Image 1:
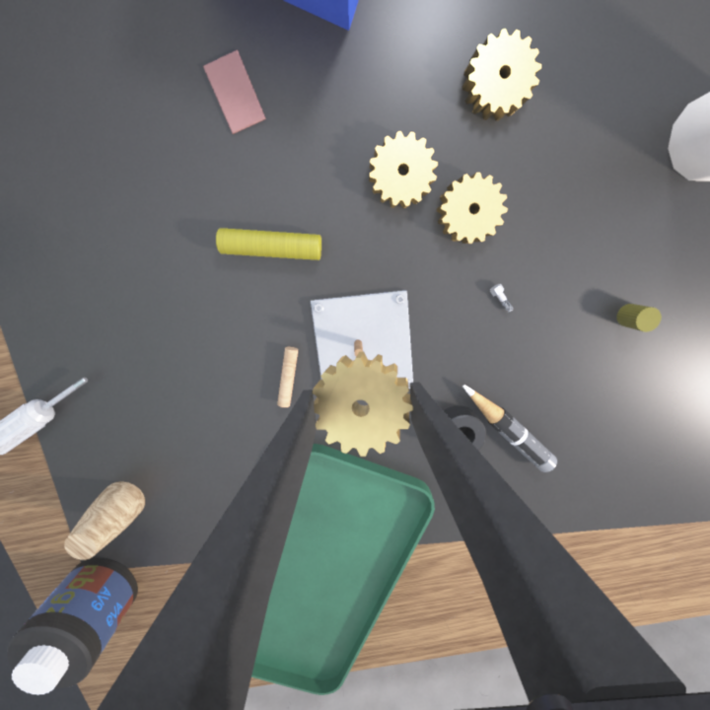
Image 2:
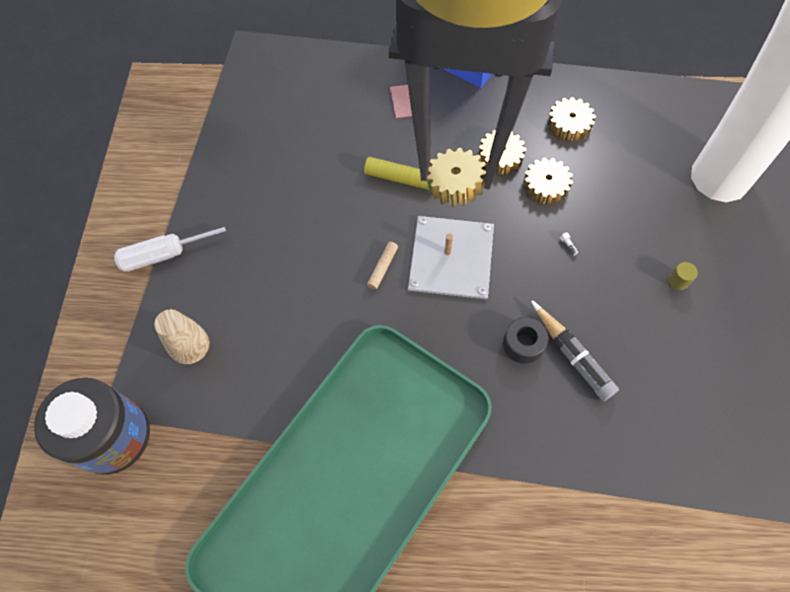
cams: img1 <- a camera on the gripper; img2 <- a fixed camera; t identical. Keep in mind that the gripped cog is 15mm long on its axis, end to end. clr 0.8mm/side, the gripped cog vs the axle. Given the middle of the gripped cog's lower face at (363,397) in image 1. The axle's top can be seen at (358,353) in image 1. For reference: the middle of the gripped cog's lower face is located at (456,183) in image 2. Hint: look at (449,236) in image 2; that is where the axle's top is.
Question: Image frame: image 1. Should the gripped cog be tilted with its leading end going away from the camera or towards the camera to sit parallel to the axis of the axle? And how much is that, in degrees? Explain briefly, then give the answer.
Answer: Leading end at (363,397)
10 mm back along its center line: (361,404)
If it were straight, that would be at (364,406)
The difference has a component of 1.7 px towards the camera
At about 2.11 px/mm, that's 1.7 / 2.11 = 0.8 mm
Its tail end leans asin(0.8 / 10) = 5° that way, so its leading end points away from the camera
Final answer: 5° towards
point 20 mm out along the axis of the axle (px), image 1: (359,361)
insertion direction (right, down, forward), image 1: [-0.02, -0.26, 0.97]
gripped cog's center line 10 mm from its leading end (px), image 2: (456,175)
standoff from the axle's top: 79.7 mm
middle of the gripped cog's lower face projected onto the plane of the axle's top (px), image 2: (450,236)
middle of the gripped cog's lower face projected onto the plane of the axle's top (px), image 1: (360,353)
